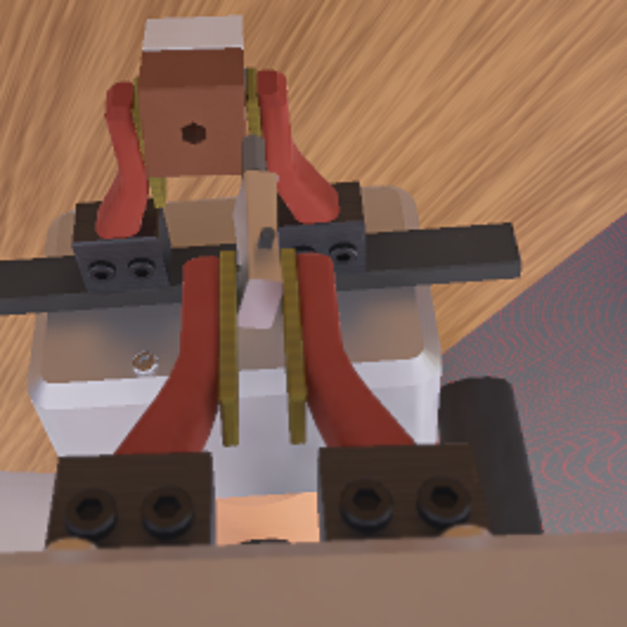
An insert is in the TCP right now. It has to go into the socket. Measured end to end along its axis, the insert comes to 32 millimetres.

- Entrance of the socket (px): (193, 134)
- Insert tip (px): (252, 142)
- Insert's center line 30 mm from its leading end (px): (259, 295)
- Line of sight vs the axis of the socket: 34°
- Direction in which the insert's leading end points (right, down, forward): [-0.03, -0.68, 0.74]
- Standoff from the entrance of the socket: 6 mm
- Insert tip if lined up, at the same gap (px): (192, 155)
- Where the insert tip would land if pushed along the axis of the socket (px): (251, 121)

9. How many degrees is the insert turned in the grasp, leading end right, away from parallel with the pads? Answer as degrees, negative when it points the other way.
0

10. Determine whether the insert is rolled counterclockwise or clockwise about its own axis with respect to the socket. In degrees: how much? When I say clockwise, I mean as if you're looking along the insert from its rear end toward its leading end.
Hard to tell from this view: probably between 34° clockwise and 6° clockwise. A closer look or another angle would help.

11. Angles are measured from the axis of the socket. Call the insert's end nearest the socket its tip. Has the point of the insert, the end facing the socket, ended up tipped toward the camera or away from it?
Toward the camera

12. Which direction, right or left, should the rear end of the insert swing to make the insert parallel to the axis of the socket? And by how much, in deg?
Left, 1°

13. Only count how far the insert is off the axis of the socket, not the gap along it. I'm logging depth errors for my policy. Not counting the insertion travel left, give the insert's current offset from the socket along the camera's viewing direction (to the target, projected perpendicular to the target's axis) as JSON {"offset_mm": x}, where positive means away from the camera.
{"offset_mm": -2}

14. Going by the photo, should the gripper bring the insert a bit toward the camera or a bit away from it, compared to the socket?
A bit away from the camera, 2 mm.

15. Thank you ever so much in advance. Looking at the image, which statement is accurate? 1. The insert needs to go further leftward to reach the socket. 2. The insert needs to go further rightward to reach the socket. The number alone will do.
1

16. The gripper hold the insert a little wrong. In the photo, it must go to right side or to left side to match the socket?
Left side
